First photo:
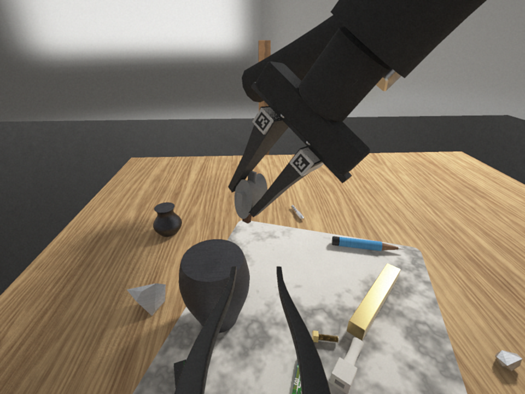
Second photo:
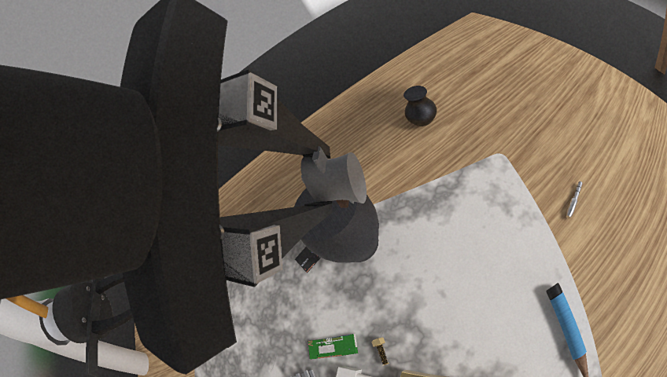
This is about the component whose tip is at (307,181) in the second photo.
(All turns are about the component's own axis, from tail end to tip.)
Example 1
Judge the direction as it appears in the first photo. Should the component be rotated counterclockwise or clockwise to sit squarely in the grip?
Clockwise
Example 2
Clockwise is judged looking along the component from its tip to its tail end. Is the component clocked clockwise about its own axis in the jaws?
No
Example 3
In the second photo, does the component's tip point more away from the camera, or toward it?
Away
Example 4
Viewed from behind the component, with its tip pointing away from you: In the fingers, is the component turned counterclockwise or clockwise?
Clockwise
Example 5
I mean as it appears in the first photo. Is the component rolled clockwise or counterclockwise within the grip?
Counterclockwise
